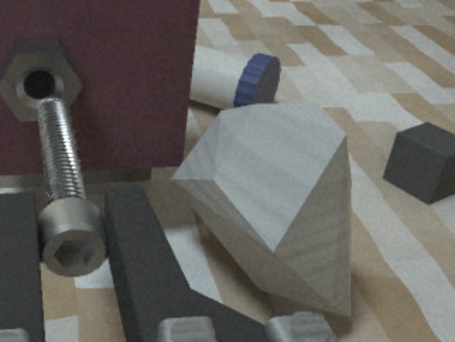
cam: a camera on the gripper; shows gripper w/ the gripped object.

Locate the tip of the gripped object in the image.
(53, 111)
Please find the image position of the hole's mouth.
(40, 88)
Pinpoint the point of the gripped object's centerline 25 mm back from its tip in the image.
(61, 167)
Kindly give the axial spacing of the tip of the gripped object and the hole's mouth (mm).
8.9
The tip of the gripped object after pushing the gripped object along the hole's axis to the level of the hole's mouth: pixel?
(51, 95)
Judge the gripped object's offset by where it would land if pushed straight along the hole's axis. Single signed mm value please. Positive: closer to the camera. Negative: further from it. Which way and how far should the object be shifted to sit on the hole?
2.5
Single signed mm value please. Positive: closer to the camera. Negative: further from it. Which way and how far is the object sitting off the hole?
-2.5
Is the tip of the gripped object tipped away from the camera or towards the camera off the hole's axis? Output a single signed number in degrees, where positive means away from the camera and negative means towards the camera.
0
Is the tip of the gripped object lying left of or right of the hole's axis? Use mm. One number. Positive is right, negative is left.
+2.6
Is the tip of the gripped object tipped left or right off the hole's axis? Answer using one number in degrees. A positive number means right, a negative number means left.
0
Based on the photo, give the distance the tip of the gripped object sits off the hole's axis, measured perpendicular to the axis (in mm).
3.6
